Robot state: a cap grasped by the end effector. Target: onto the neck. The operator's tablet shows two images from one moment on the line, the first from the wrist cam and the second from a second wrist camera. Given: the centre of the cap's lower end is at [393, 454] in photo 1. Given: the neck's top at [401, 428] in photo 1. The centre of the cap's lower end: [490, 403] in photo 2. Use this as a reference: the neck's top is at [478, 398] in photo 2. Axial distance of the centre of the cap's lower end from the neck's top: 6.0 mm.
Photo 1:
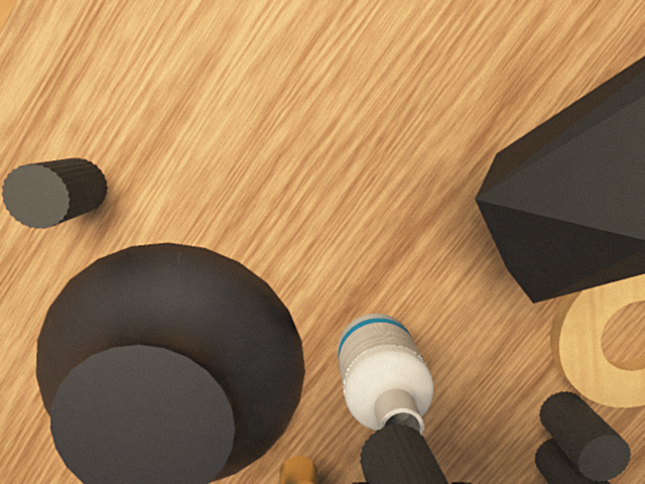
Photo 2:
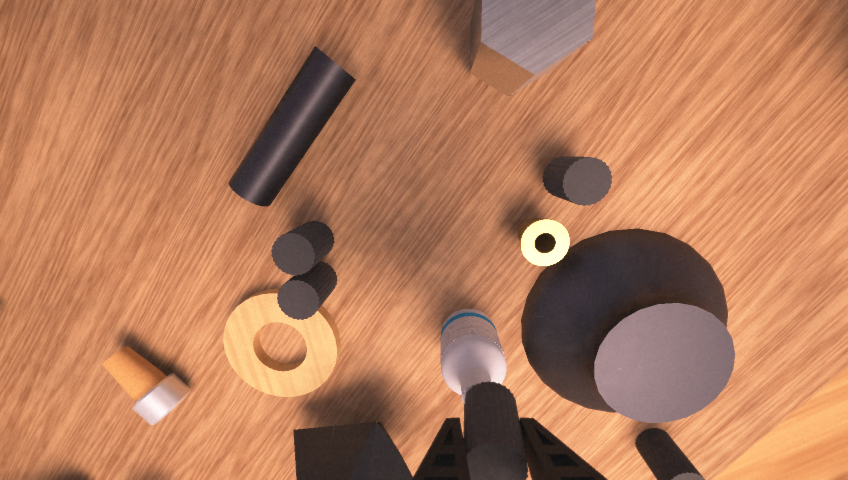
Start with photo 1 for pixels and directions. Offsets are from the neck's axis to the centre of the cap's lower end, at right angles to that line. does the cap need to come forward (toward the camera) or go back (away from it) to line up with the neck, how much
forward, 1.7 mm

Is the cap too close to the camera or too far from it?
Too far

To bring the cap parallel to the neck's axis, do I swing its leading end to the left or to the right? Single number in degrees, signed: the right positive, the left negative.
+5

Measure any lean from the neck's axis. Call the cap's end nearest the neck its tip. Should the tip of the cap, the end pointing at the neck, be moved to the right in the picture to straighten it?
Yes
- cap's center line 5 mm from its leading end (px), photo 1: [400, 469]
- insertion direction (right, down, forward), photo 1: [-0.05, -0.24, 0.97]
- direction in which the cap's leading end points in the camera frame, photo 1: [-0.13, -0.23, 0.96]
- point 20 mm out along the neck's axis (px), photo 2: [485, 445]
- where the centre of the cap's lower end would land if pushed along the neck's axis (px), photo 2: [487, 391]
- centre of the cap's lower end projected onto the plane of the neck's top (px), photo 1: [389, 438]
